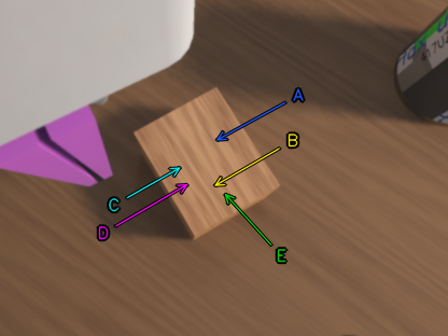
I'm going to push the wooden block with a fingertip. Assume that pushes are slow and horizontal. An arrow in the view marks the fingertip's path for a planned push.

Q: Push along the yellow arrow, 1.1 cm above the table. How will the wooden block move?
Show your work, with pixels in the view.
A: The push goes from [279, 148] to [215, 185].
In the view, it goes mostly left.
The center of mass is at [204, 167].
The push's line passes below the center of mass.
Pushing left, below the center of mass, turns it clockwise.
Answer: It slides, and turns clockwise by about 20° (seen from above).
